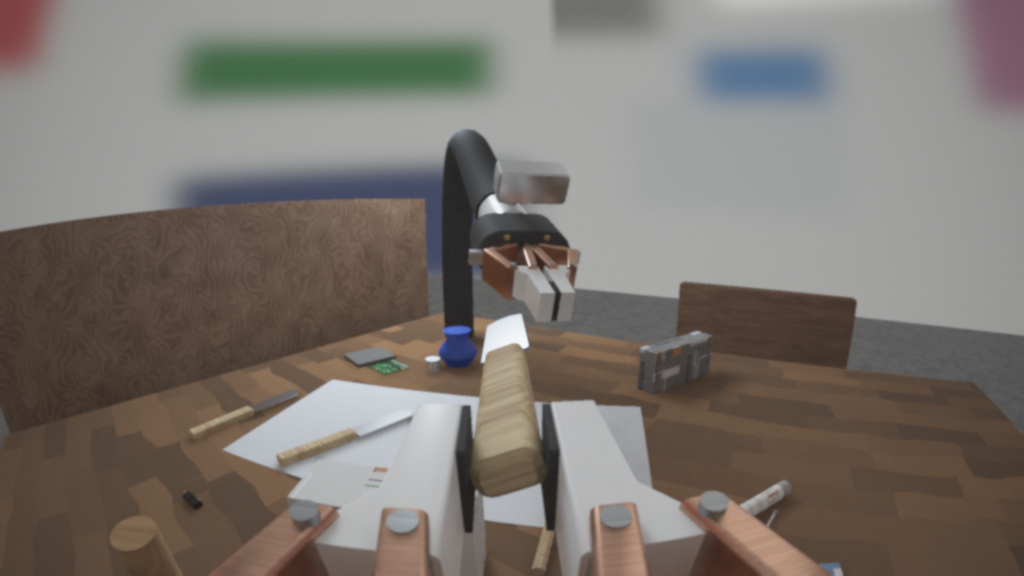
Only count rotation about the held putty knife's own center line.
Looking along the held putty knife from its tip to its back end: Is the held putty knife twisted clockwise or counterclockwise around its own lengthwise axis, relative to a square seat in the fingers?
Clockwise
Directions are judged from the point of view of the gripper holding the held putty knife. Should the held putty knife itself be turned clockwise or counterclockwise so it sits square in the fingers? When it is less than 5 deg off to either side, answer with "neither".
Clockwise
